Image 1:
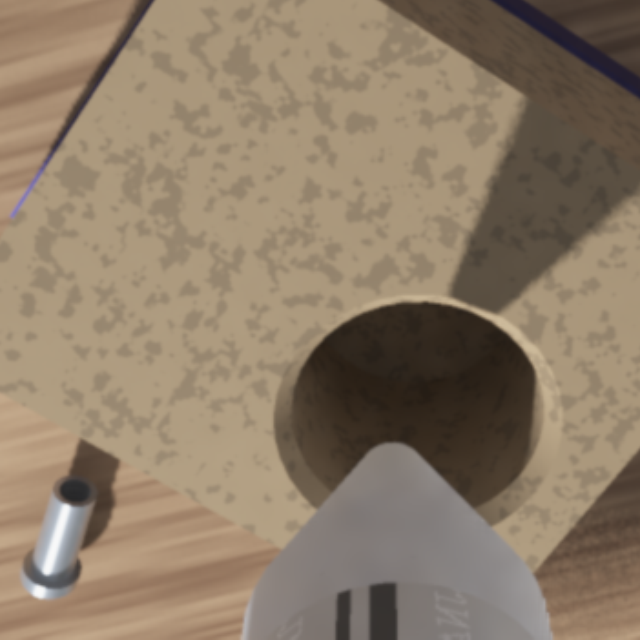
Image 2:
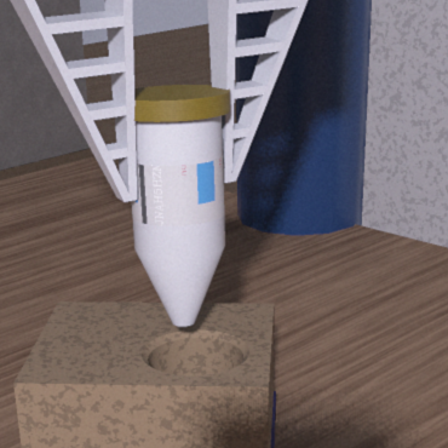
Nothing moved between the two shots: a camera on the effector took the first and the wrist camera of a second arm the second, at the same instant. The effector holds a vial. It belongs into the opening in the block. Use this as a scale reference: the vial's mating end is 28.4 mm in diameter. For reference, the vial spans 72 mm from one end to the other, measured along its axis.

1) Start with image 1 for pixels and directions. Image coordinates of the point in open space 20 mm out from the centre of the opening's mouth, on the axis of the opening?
[421, 542]
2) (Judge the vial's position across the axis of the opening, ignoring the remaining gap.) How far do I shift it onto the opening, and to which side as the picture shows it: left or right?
3.1 mm to the right
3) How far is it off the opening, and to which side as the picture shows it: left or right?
3.1 mm to the left
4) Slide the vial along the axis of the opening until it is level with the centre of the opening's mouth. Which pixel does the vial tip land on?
[392, 413]
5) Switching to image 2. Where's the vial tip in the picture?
[183, 322]
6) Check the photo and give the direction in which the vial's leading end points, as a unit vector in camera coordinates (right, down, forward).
[0.04, 0.91, 0.41]
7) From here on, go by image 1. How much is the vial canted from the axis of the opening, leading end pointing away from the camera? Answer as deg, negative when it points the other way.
3
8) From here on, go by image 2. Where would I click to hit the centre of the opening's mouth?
[195, 351]
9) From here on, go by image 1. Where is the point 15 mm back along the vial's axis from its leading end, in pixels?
[394, 561]
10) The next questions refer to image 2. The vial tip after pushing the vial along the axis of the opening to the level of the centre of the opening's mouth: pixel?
[184, 352]
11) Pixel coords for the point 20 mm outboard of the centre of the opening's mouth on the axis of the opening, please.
[193, 294]
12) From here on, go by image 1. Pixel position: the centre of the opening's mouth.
[418, 424]
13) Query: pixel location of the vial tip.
[392, 470]
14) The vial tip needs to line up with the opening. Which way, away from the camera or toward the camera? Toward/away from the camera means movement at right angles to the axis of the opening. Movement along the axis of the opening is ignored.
Away
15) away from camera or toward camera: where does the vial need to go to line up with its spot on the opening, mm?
away from camera, 1.6 mm
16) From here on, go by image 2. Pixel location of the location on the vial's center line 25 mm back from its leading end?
[180, 247]
